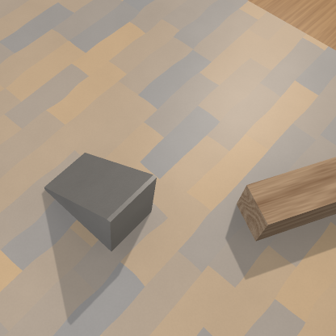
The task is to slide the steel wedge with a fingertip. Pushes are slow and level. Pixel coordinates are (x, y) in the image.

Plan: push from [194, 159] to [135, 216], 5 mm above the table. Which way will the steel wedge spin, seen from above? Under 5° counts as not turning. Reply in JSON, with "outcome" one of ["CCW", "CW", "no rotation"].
{"outcome": "CW"}
